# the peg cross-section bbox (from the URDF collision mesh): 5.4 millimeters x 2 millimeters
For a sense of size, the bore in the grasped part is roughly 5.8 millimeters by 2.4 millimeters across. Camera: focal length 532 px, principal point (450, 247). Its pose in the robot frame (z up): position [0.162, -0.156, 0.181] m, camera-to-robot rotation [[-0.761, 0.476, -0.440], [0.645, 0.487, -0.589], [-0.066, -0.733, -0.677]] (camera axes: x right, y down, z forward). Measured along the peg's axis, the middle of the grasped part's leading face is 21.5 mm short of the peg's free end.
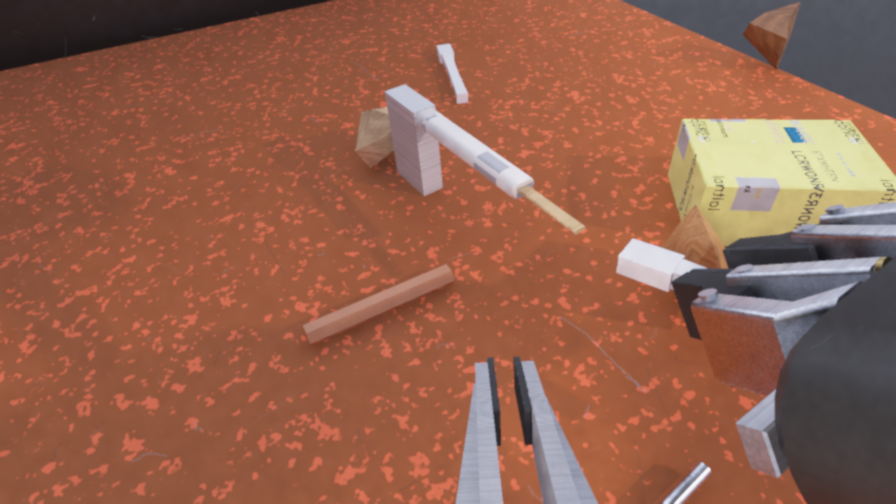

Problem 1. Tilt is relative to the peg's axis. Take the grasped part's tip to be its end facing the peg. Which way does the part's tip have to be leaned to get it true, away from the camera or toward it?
Away
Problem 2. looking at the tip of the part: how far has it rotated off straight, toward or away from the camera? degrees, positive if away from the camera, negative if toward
-8°
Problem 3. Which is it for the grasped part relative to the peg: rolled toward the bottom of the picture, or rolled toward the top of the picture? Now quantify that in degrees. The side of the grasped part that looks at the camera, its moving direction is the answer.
1° up
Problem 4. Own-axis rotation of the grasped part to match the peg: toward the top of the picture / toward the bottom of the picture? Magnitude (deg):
1° down
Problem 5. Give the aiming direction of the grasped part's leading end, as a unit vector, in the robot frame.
[0.19, -0.98, -0.08]
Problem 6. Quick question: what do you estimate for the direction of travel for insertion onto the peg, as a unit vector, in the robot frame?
[-0.12, -0.99, 0.00]
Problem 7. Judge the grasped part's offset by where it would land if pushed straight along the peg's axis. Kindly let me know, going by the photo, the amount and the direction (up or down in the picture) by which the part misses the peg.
Up, 2 mm
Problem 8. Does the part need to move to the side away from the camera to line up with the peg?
Yes
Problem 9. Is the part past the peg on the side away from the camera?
No
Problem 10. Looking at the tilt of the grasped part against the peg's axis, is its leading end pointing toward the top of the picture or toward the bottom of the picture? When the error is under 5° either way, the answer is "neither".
down
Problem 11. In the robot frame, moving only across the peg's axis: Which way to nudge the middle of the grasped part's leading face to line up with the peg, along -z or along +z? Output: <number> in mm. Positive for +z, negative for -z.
-3
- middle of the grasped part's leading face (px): (624, 255)
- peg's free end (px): (580, 230)
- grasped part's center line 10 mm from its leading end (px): (652, 265)
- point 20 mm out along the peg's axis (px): (620, 259)
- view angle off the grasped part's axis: 74°
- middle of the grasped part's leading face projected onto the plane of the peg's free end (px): (580, 223)
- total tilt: 18°
